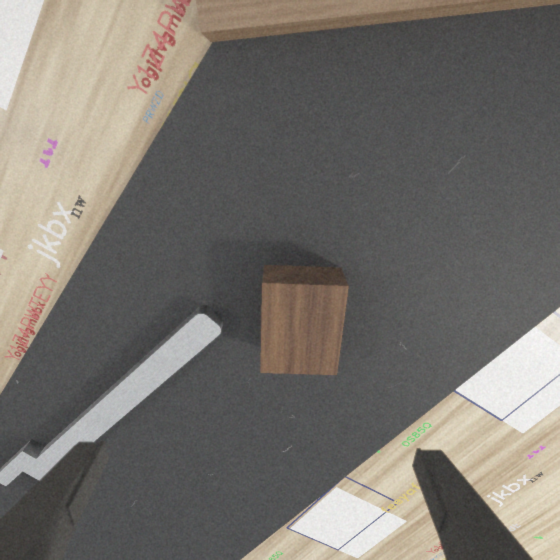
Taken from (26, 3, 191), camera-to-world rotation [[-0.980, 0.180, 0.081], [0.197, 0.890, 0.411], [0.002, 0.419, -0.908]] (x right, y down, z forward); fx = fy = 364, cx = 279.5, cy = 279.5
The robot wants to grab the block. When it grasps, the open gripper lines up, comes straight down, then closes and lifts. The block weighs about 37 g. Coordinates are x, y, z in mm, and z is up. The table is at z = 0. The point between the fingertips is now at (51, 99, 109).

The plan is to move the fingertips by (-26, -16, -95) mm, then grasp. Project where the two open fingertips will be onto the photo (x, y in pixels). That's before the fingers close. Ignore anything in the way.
(218, 271) and (401, 276)

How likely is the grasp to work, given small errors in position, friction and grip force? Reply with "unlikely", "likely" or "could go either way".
could go either way

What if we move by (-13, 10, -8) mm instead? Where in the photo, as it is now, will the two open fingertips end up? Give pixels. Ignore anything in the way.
(163, 444) and (444, 451)

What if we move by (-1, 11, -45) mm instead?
(162, 381) and (382, 387)

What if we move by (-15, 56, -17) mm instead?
(209, 503) and (441, 508)

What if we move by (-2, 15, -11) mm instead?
(142, 451) and (410, 457)
